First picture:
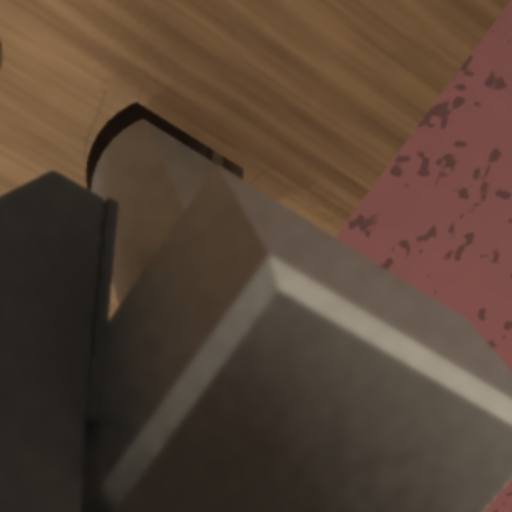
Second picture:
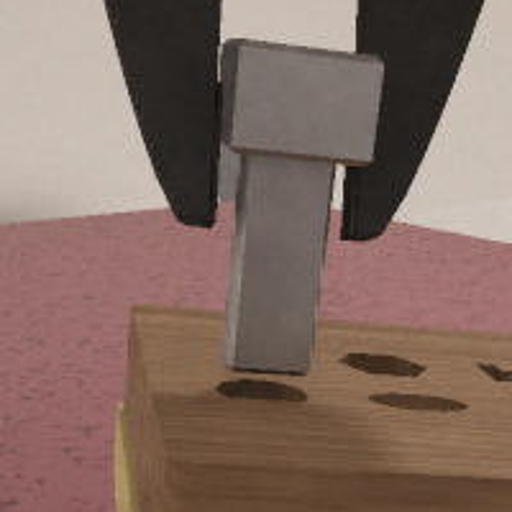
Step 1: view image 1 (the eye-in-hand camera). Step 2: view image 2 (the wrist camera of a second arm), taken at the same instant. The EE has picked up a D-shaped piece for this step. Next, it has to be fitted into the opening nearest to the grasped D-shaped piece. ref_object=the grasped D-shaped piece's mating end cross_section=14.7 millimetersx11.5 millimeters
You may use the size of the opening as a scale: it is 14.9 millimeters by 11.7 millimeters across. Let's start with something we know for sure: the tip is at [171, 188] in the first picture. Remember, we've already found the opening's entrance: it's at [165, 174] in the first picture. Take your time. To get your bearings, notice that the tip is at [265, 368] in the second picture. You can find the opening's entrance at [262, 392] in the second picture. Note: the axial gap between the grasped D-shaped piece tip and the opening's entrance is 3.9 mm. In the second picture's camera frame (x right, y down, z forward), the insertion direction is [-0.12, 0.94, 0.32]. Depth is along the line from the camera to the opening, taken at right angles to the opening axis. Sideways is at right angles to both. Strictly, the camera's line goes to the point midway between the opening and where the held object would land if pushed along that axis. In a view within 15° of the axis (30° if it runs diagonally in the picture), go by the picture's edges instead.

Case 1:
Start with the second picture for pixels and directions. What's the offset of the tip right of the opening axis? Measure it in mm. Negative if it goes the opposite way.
0
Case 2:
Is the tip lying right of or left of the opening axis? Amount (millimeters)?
0 mm
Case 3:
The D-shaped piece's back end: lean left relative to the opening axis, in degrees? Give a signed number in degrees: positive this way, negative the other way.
0
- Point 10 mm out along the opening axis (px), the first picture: [183, 213]
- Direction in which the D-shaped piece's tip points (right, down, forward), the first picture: [-0.21, -0.47, 0.86]
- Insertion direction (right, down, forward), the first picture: [-0.20, -0.47, 0.86]
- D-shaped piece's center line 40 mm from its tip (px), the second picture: [293, 108]
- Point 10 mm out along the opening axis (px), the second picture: [269, 331]
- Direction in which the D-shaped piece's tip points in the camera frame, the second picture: [-0.12, 0.94, 0.32]
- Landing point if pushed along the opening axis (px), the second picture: [263, 392]
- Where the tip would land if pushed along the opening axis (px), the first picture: [165, 173]
